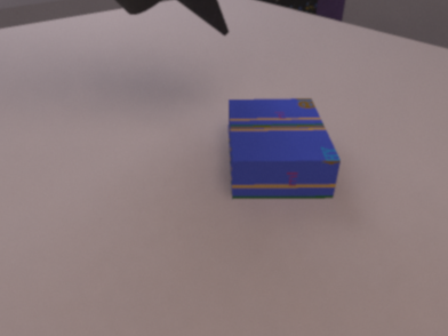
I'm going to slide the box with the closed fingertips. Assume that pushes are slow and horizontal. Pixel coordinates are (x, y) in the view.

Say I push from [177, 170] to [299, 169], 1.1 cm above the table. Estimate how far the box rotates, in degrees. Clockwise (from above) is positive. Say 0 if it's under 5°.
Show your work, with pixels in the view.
In the view, it goes mostly right.
The center of mass is at [275, 143].
The push's line passes below the center of mass.
Pushing right, below the center of mass, turns it counterclockwise.
Answer: -38
